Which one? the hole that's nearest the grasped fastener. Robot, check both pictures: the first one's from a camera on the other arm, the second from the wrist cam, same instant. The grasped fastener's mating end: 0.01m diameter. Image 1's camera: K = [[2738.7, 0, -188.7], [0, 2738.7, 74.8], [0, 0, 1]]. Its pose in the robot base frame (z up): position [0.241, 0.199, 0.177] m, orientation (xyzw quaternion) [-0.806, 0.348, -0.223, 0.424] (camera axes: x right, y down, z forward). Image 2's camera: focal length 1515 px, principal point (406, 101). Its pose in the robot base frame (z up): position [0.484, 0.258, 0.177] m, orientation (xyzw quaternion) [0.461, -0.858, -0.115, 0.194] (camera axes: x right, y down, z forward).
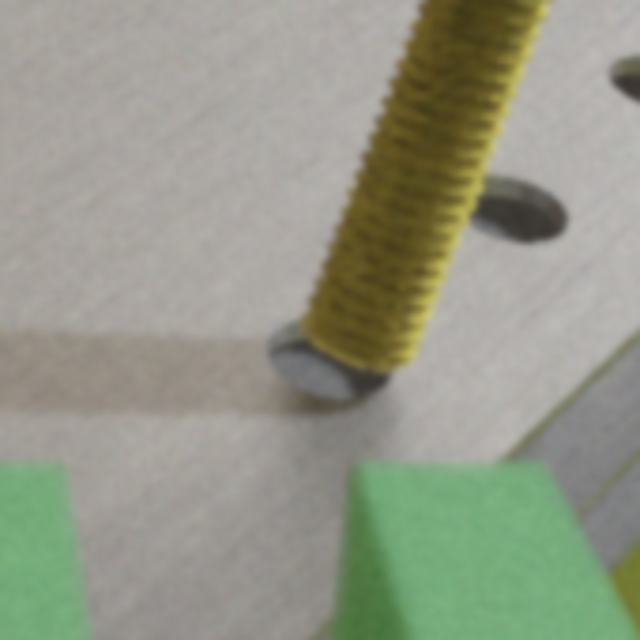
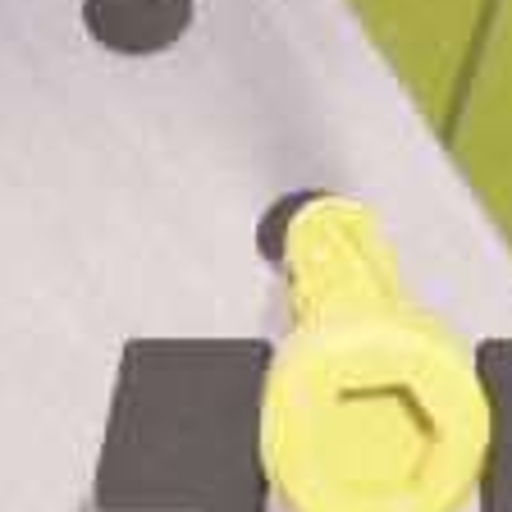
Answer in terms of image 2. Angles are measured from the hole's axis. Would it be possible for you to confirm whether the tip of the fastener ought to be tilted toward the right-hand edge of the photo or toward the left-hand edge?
It ought to be tilted toward the left-hand edge.
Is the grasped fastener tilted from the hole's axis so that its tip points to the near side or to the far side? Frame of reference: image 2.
far side
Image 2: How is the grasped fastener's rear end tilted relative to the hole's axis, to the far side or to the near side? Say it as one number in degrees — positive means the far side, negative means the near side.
-16
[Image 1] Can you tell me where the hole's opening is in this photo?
(330, 357)
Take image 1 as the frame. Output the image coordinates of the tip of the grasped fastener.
(356, 342)
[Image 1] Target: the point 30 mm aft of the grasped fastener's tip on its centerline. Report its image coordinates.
(482, 9)
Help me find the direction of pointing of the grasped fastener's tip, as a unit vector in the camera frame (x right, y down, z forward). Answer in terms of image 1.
[-0.26, 0.90, 0.35]
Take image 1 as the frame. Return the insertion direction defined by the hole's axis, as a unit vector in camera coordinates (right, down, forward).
[-0.06, 0.84, 0.54]
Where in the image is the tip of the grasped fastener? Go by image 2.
(332, 241)
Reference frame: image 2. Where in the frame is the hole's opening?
(305, 234)
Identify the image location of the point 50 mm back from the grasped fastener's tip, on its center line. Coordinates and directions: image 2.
(369, 409)
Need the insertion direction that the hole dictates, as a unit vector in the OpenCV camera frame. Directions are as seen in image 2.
[-0.23, -0.38, 0.90]
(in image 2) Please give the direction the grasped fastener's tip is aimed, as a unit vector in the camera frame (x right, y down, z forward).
[-0.10, -0.15, 0.98]
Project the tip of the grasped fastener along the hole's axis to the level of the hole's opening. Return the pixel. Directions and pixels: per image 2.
(326, 227)
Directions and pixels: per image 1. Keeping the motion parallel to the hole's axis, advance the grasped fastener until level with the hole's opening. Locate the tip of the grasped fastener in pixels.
(349, 373)
